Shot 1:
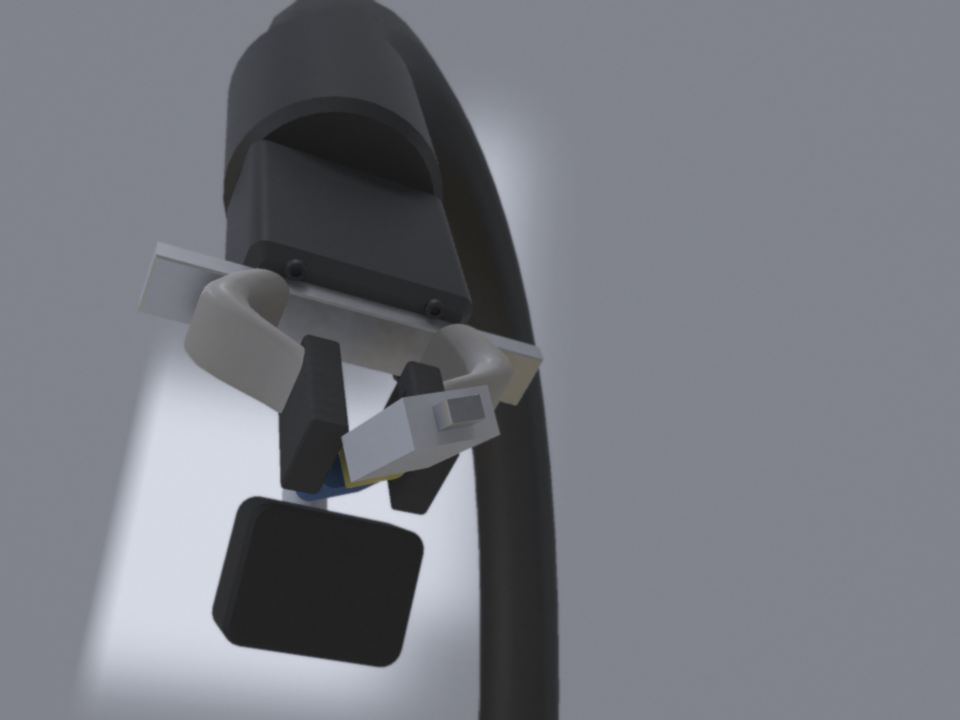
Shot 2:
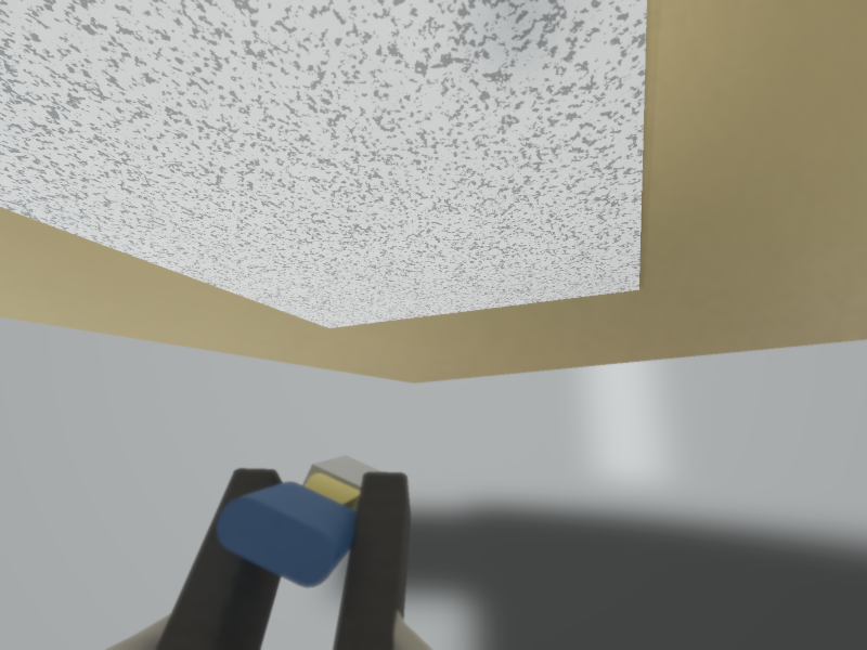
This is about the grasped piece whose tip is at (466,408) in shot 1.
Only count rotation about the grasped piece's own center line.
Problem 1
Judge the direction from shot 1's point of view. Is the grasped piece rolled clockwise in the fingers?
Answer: No
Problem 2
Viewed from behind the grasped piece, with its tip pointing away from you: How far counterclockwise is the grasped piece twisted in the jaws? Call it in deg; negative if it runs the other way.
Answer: -21
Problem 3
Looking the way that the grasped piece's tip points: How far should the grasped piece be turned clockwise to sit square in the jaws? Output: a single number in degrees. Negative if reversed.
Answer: -21
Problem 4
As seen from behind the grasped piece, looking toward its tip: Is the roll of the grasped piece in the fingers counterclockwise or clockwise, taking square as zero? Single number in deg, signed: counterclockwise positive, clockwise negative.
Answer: -21
